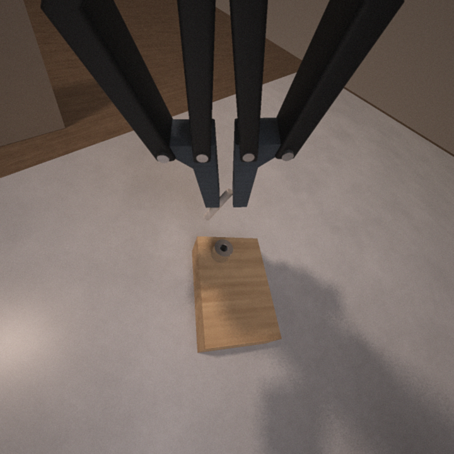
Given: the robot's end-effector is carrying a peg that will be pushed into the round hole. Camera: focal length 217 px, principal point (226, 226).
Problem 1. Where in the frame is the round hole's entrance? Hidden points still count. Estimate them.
(223, 247)

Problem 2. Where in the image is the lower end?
(206, 218)

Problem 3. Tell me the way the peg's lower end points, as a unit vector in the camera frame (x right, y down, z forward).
[-0.57, 0.55, 0.61]

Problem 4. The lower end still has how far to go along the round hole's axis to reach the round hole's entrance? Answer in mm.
7 mm

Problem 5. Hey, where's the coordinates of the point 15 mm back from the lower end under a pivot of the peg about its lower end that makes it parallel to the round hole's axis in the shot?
(211, 203)

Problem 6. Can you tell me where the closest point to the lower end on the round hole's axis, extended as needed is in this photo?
(227, 242)

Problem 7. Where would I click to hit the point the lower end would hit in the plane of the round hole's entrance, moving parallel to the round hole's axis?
(203, 224)

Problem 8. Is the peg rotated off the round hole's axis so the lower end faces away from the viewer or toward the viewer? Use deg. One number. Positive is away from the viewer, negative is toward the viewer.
-12.0

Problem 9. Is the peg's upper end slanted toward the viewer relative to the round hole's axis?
No

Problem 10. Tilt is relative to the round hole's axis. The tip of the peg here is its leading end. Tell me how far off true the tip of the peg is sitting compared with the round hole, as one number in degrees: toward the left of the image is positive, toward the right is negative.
15.2°

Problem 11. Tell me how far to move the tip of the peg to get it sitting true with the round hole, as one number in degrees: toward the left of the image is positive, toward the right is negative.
-15.2°

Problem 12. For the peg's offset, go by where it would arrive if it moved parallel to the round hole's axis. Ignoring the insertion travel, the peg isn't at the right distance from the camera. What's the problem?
It's too far from the camera.

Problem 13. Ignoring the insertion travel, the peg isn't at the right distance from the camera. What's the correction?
Bring it closer to the camera.

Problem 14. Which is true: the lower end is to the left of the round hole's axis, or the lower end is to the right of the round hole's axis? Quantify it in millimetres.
19 mm left

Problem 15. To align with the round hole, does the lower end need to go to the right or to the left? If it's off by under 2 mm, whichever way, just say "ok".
Right
